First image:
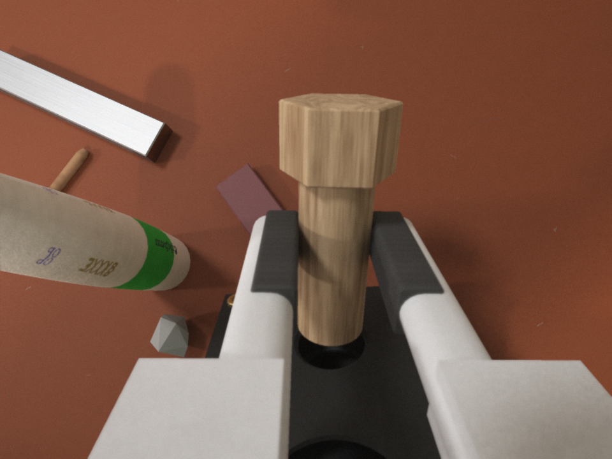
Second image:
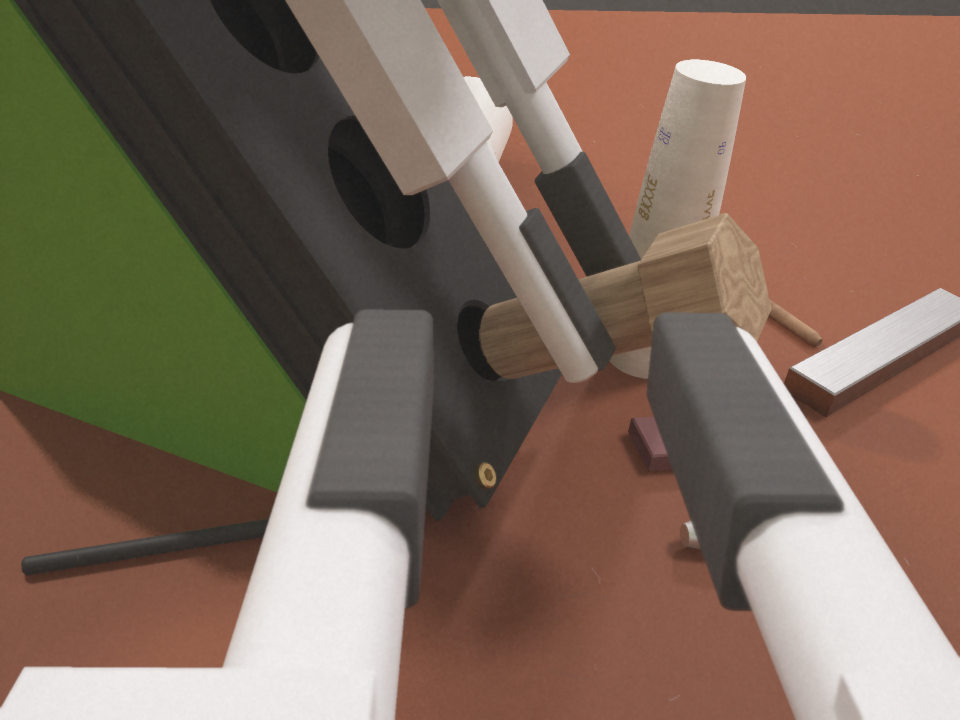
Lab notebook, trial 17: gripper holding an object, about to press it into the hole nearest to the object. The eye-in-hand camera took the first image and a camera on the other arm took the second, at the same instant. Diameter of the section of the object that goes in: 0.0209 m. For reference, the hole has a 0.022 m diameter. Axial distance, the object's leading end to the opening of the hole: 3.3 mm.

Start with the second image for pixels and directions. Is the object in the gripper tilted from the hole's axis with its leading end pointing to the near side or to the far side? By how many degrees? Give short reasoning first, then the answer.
If it were straight, the object would be seen about 57° from end-on
It's seen about 53° from end-on
Its back end leans 57 - 53 = 4° to the near side, so its leading end points to the far side
Final answer: far side, 4°
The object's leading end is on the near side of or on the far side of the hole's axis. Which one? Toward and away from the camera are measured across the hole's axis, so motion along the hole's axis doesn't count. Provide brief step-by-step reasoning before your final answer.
The second image: leading end at (499, 342), hole at (486, 341)
The first image: leading end at (329, 328), hole at (331, 340)
Let g be the gap along the axis, d the offset away from the second image's camera, and s the offset downward in the second image
s ≈ 1.8 mm
In the second image it looks 3.2 mm out along the axis: 0.83 g + 0.55 d = 3.2
In the first image it looks -0.1 mm across the axis (right is positive): -0.93 d + 0.37 s = -0.1
Solving: g = 3.3 mm, d = 0.8 mm
Final answer: far side
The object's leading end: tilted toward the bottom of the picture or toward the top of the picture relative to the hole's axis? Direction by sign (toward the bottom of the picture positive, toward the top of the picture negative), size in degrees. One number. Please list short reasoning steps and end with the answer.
Leading end at (499, 342)
50 mm back along its center line: (659, 300)
If it were straight, that would be at (658, 277)
The difference has a component of 21.7 px toward the bottom of the picture
At about 4.11 px/mm, that's 21.7 / 4.11 = 5.3 mm
Its back end leans asin(5.3 / 50) = 6° that way, so its leading end points toward the top of the picture
Final answer: -6
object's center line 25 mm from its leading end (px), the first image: (332, 262)
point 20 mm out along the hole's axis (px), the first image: (326, 291)
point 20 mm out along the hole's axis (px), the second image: (544, 316)
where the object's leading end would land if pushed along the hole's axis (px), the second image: (490, 346)
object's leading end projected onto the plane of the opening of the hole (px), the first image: (330, 336)
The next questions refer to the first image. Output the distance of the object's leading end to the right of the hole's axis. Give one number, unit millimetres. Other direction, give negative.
-0.1
